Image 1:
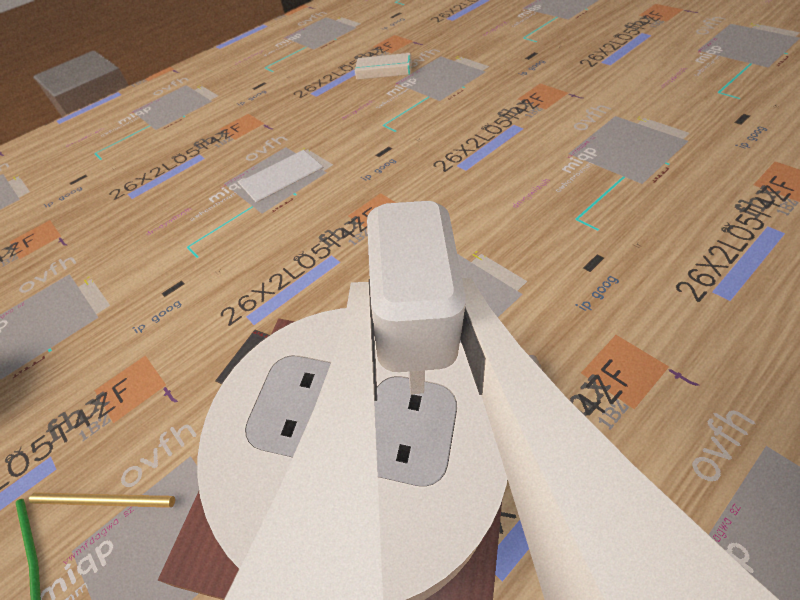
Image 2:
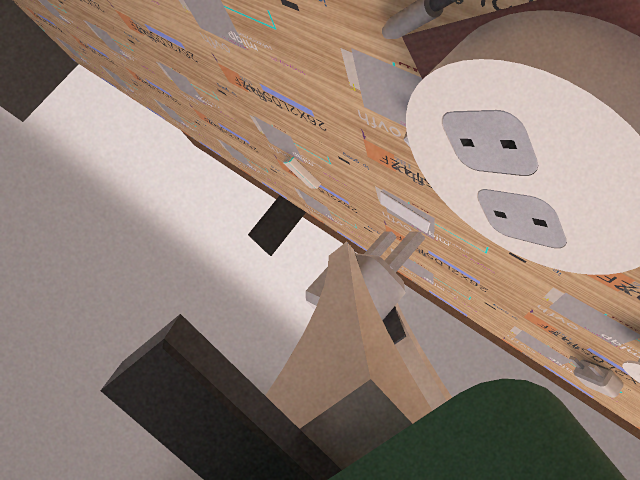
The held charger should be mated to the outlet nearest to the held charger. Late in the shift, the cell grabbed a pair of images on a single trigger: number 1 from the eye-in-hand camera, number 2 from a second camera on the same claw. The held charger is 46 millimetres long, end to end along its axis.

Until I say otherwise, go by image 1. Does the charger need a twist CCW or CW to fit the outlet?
It needs a 17° twist CW.
